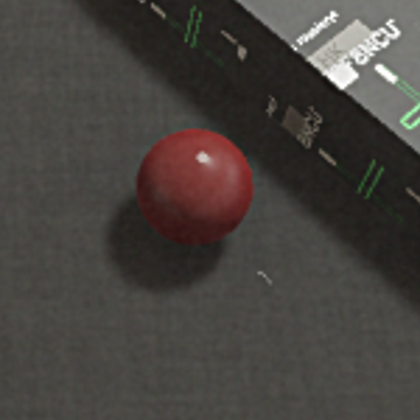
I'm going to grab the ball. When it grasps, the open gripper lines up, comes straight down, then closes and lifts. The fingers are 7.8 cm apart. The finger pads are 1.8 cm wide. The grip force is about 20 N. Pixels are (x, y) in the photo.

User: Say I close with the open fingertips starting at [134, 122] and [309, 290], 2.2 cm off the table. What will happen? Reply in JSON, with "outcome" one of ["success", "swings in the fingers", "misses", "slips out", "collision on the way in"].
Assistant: {"outcome": "success"}
